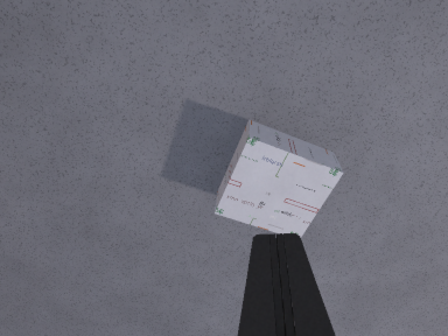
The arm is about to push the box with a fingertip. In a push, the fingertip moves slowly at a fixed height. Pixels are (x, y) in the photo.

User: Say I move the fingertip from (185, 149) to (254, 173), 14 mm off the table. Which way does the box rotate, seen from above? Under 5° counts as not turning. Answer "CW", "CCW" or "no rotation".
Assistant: no rotation

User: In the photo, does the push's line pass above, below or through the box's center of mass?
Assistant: Through it

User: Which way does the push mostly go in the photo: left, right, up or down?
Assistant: right
